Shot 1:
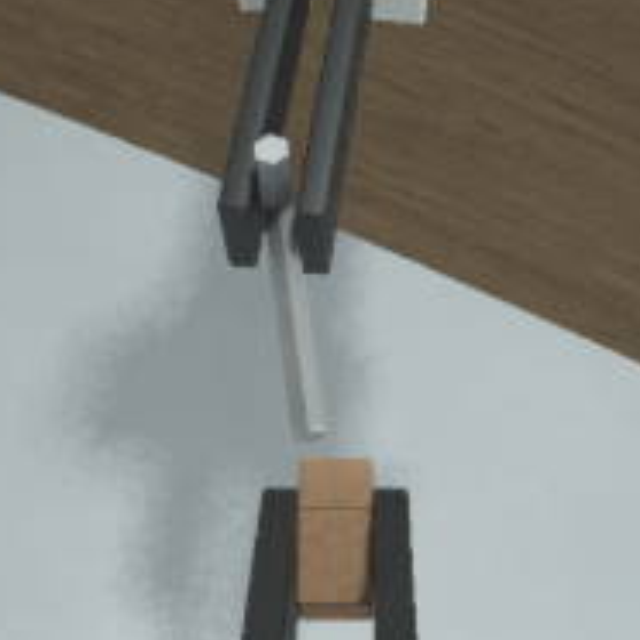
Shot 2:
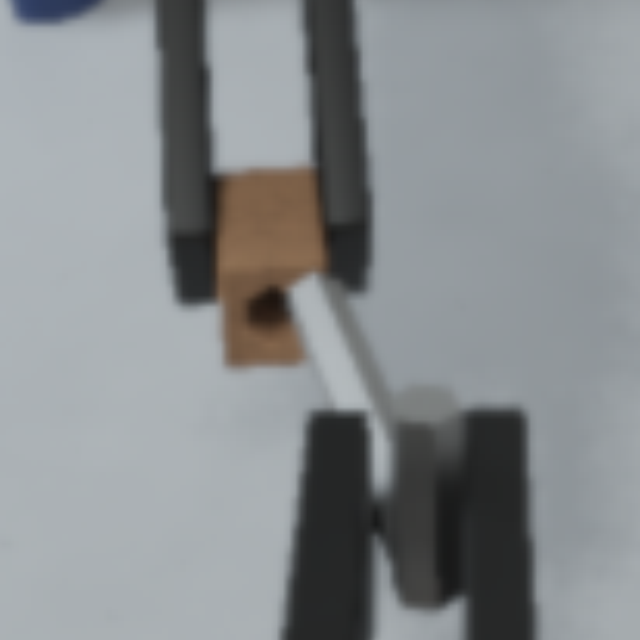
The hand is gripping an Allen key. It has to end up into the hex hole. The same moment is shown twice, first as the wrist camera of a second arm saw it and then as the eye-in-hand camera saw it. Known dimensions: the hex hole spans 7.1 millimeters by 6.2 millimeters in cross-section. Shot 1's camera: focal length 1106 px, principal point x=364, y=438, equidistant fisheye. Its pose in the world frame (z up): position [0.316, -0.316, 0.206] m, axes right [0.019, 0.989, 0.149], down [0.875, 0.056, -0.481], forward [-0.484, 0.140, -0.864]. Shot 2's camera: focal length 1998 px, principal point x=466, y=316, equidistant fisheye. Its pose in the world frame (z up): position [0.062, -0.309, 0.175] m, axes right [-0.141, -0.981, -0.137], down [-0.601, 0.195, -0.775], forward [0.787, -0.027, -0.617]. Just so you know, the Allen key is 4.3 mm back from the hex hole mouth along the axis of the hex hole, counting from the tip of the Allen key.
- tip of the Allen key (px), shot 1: x=309, y=436
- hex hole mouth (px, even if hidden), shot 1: x=336, y=470
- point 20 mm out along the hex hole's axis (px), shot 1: x=337, y=361
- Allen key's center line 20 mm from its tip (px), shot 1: x=294, y=329
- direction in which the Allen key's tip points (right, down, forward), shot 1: [0.15, 0.91, -0.38]
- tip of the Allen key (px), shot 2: x=315, y=297
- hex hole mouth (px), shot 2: x=275, y=317
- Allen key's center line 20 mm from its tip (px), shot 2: x=357, y=398
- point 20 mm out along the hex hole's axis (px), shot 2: x=283, y=418
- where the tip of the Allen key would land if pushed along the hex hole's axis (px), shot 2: x=312, y=277
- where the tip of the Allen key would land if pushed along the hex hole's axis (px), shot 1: x=309, y=461

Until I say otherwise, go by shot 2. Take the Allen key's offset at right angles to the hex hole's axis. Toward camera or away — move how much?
4.4 mm away from the camera.

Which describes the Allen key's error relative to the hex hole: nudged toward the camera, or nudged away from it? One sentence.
It's nudged toward the camera.

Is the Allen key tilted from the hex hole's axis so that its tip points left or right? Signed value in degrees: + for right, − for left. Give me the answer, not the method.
-8

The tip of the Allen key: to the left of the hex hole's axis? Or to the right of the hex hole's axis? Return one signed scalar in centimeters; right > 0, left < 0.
+0.44

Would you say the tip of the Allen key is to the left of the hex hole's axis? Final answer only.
no

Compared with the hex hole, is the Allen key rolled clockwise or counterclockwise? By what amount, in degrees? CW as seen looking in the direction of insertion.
Hard to tell from this view: probably between 15 degrees clockwise and 14 degrees counterclockwise. A closer look or another angle would help.
